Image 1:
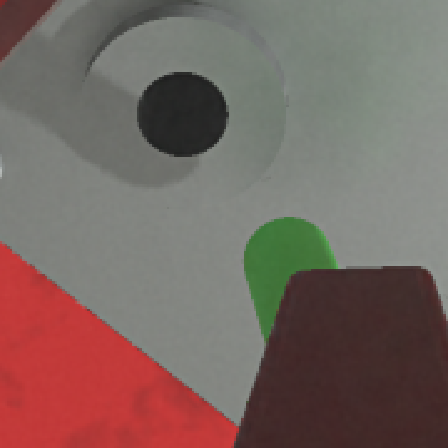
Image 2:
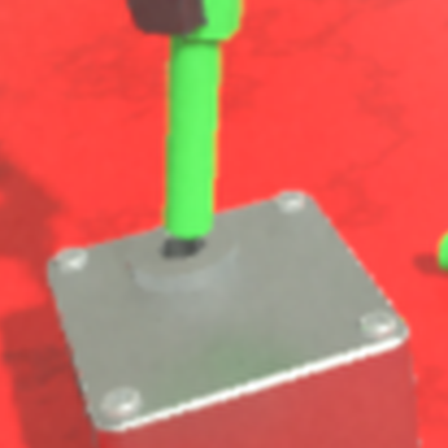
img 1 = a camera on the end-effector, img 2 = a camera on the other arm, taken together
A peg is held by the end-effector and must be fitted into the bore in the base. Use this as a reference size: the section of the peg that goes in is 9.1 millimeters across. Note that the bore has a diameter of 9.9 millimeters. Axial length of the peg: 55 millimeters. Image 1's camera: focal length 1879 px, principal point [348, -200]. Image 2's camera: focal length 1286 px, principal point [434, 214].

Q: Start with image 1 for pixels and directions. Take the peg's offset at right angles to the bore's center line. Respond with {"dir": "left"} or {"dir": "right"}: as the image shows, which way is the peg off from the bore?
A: {"dir": "right"}
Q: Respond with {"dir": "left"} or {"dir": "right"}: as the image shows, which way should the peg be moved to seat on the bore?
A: {"dir": "left"}
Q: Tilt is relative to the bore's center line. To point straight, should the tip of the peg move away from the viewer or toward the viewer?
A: toward
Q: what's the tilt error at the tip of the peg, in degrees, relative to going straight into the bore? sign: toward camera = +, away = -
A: -10.4°
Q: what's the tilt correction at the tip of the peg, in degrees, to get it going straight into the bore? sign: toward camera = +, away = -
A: +10.4°
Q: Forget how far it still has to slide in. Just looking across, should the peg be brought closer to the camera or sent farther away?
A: closer
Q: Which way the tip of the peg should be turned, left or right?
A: It should be turned to the right.
